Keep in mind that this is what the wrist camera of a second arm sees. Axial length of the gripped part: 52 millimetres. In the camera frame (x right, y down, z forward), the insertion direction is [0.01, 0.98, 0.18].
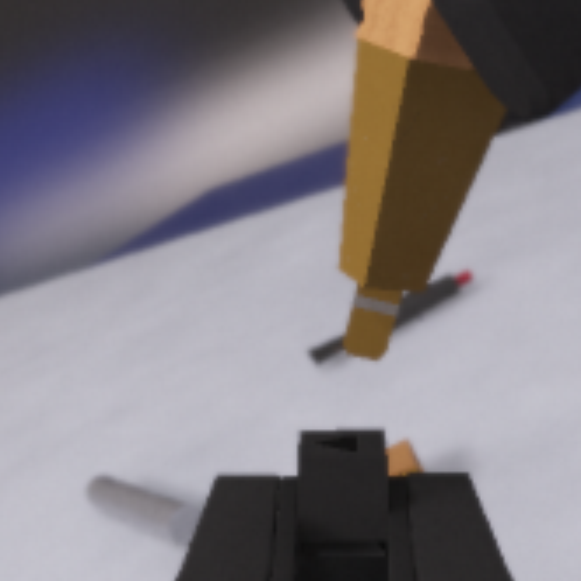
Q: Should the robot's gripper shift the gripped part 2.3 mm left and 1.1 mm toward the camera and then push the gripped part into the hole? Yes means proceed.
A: No. Swing the gripped part's rear end 14 degrees left and 3 degrees away from the camera, pivoting on its tip. Turn it 28 degrees clockwise, as seen from its rear end. Then make that move, and push it straight in.
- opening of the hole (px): [342, 442]
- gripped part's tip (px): [361, 355]
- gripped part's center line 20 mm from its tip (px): [405, 186]
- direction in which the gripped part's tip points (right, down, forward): [-0.23, 0.95, 0.23]
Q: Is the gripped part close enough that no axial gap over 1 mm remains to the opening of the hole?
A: no
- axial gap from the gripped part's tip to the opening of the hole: 10.0 mm
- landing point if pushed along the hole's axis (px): [362, 439]
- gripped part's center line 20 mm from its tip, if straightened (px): [360, 180]
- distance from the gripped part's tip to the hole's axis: 2.6 mm
